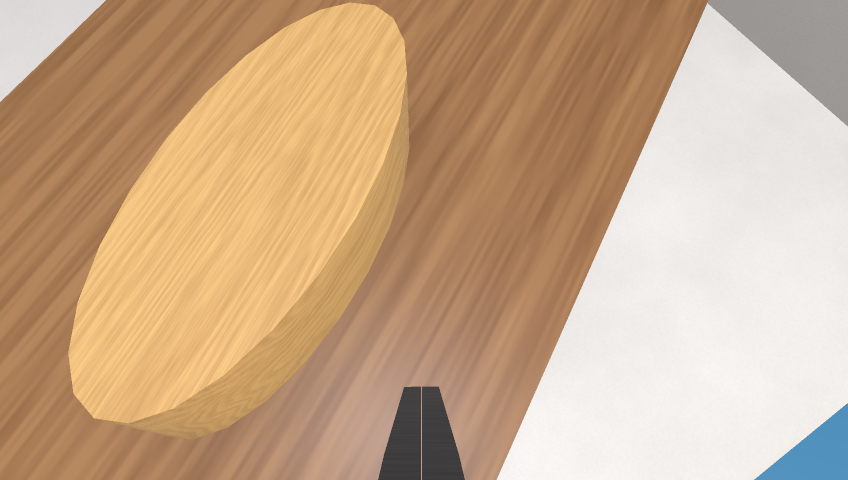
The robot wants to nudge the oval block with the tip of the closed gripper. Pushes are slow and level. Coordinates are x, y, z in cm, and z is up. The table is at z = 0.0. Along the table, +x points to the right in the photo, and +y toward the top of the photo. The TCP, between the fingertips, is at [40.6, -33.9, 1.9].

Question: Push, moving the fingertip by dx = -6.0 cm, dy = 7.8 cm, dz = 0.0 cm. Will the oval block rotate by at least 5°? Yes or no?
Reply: No

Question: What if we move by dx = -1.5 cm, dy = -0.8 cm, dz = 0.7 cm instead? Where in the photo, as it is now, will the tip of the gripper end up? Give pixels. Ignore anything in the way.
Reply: [366, 426]
